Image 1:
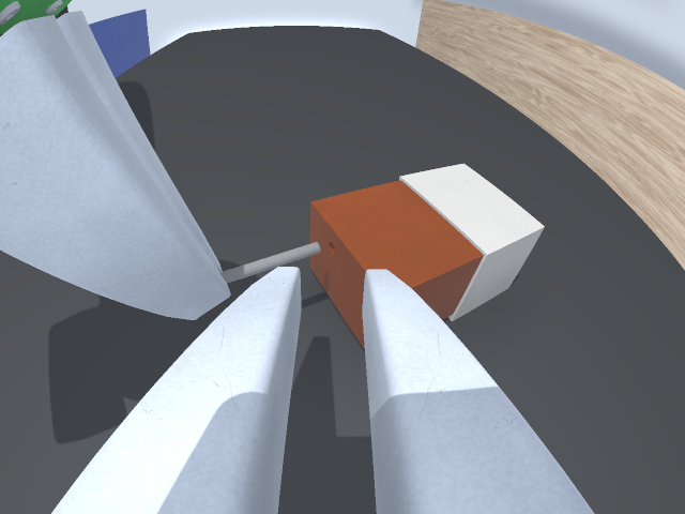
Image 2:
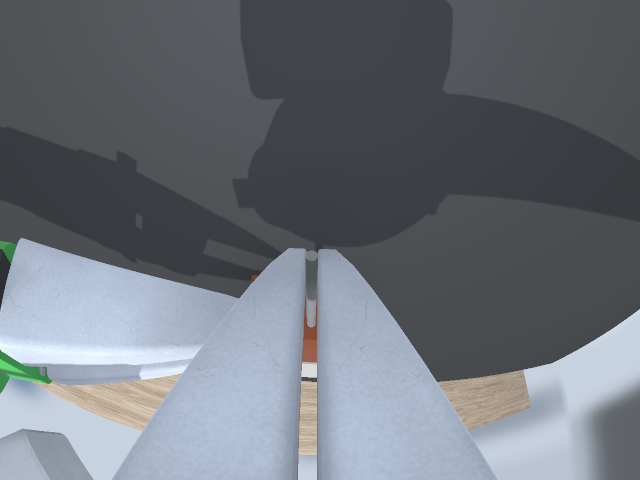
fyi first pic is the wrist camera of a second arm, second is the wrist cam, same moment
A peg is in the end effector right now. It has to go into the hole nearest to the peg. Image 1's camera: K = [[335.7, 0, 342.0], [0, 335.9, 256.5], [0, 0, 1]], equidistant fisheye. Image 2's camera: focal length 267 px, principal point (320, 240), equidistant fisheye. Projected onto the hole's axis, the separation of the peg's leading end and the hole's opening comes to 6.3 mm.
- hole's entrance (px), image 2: (310, 323)
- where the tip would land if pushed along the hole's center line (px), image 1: (331, 242)
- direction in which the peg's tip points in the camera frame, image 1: [0.87, -0.30, 0.39]
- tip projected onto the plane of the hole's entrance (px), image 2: (311, 328)
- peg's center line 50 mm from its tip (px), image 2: (311, 270)
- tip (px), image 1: (317, 247)
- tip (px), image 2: (311, 323)
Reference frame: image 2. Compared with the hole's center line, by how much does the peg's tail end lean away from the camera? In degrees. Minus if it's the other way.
0
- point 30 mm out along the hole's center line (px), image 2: (311, 298)
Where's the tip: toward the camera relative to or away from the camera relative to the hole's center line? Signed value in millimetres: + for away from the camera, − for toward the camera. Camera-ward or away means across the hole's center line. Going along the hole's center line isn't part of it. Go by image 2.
-3
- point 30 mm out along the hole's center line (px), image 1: (262, 270)
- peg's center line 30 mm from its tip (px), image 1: (245, 270)
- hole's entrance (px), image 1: (331, 247)
